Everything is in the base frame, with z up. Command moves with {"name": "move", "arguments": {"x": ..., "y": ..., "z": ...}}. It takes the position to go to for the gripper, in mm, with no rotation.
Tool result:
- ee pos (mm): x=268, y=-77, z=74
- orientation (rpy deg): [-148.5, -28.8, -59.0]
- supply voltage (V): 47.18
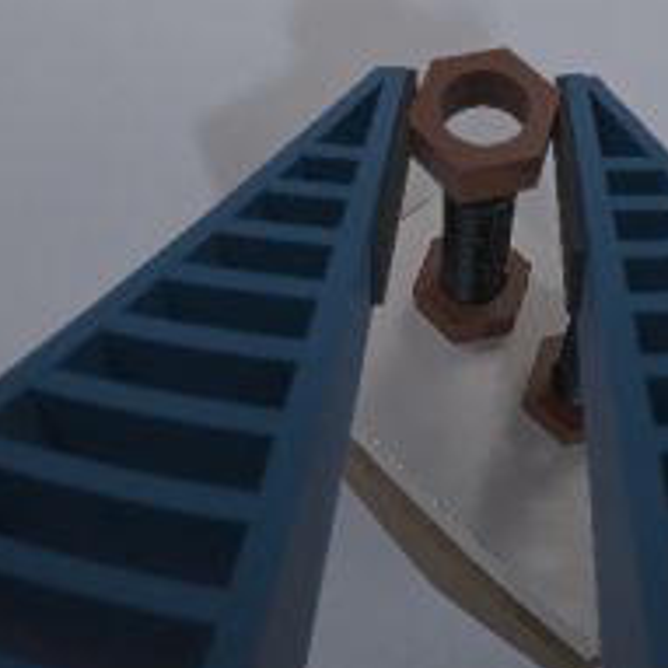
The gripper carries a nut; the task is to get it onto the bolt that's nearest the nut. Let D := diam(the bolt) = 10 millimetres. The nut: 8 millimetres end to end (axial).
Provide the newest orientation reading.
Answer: [-148.5, -28.8, -59.0]
